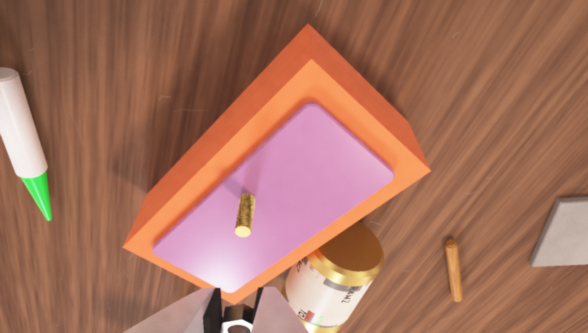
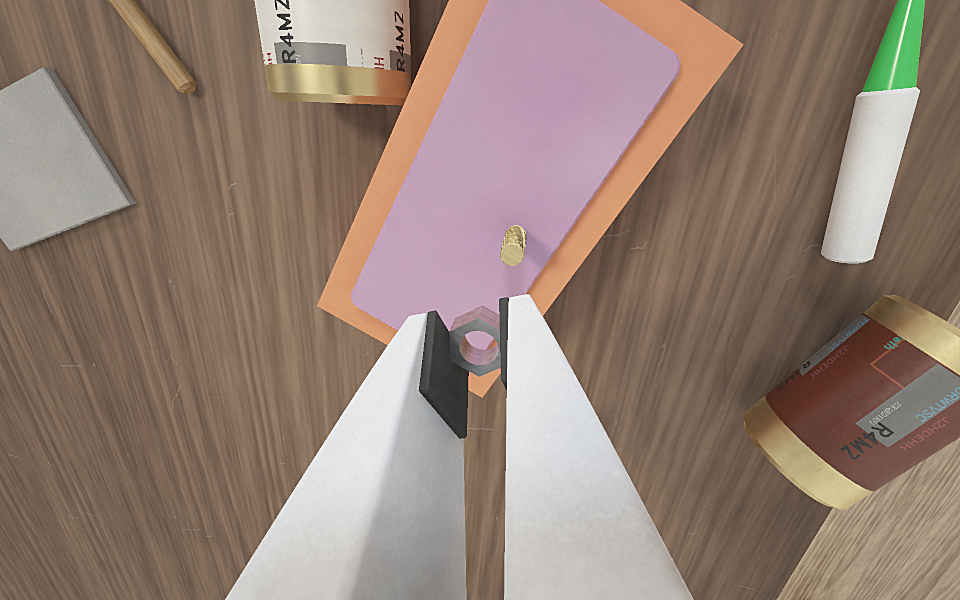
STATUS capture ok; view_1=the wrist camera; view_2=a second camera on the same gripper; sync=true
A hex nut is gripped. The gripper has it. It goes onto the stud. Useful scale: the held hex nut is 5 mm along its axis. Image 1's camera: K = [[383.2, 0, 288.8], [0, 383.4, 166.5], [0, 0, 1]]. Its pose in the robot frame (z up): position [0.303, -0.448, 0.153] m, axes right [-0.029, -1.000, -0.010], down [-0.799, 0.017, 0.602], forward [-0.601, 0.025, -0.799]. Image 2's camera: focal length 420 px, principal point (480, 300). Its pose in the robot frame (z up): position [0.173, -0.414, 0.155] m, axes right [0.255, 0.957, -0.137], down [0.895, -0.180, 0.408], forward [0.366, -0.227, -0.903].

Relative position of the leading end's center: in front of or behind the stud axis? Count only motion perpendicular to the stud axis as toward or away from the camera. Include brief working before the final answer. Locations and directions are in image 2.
Image 2: leading end at (482, 333), stud at (511, 254)
Image 1: leading end at (240, 313), stud at (242, 231)
Let g be the gap along the axis, d the offset away from image 2's camera, and s the offset to the right in image 2
s ≈ -1.9 mm
In image 2 it looks 14.3 mm out along the axis: 0.32 g + 0.95 d + 0.03 s = 14.3
In image 1 it looks 22.6 mm out along the axis: 0.73 g - 0.66 d - 0.18 s = 22.6
Solving: g = 33.8 mm, d = 3.7 mm
Answer: Behind

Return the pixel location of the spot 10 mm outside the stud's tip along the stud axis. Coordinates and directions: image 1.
(239, 253)

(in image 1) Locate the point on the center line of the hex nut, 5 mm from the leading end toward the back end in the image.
(238, 330)

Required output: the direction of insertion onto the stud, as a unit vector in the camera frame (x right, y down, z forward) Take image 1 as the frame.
[0.01, -0.60, 0.80]

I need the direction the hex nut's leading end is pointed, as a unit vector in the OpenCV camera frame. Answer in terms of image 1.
[0.01, -0.60, 0.80]

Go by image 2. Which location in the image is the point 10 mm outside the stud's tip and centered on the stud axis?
(508, 269)

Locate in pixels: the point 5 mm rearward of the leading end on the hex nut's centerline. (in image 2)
(478, 348)

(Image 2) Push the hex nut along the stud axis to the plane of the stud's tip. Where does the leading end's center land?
(500, 267)

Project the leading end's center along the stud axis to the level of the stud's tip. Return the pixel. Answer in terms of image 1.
(251, 226)
